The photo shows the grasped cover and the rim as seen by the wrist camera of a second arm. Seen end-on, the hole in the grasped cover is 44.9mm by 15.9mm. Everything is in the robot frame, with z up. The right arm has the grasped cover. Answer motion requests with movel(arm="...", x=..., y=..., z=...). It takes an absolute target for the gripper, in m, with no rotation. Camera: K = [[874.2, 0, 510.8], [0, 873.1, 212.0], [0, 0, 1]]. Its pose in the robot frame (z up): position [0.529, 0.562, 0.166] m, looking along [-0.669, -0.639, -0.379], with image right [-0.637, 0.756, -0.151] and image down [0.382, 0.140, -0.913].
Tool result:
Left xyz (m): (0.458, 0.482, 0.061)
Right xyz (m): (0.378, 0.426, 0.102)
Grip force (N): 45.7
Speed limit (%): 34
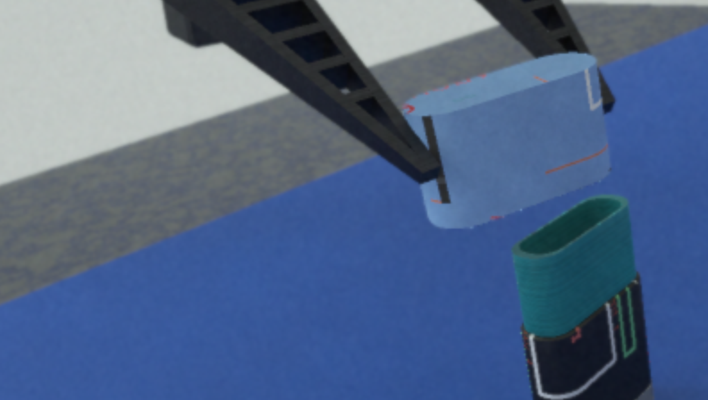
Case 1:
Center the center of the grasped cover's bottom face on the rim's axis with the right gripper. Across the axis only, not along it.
movel(arm="right", x=0.358, y=0.425, z=0.102)
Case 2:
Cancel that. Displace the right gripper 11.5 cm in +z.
movel(arm="right", x=0.378, y=0.426, z=0.217)
